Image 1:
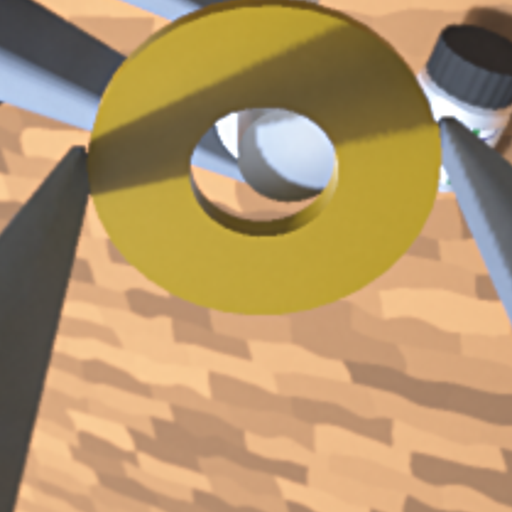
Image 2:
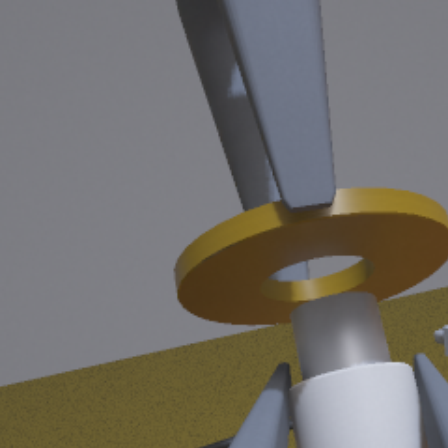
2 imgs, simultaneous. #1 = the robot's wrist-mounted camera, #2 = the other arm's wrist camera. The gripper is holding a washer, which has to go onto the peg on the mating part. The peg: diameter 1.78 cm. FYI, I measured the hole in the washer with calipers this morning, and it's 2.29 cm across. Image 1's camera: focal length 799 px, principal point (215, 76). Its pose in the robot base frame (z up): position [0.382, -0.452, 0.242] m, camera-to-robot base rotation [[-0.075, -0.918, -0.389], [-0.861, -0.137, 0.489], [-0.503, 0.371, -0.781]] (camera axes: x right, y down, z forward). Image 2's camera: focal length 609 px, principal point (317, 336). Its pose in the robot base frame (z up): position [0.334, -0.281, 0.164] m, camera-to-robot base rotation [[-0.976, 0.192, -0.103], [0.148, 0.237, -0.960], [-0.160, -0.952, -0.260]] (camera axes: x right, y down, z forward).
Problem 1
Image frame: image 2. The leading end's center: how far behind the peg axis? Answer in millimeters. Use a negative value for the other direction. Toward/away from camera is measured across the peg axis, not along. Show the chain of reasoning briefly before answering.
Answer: Image 2: leading end at (317, 280), peg at (333, 308)
Image 1: leading end at (262, 159), peg at (290, 156)
Let g be the gap along the axis, d the offset away from image 2's camera, and s the offset to the right in image 2
s ≈ -1.9 mm
In image 2 it looks 6.0 mm out along the axis: 0.96 g - 0.29 d = 6.0
In image 1 it looks -4.5 mm across the axis (right is positive): 0.97 d - 0.22 s = -4.5
Solving: g = 4.7 mm, d = -5.1 mm
Final answer: -5.1
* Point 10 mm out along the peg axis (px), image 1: (295, 189)
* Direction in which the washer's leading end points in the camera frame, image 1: [0.01, -0.41, 0.91]
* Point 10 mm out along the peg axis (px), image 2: (323, 262)
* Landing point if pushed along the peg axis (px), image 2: (322, 302)
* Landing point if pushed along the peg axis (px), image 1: (261, 145)
